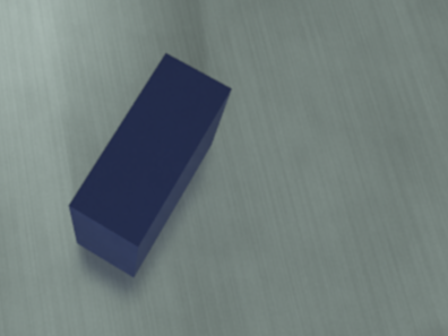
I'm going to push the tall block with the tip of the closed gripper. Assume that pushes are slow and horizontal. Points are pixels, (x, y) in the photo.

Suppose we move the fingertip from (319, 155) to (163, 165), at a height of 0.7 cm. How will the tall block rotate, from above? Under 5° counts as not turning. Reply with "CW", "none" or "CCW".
CCW
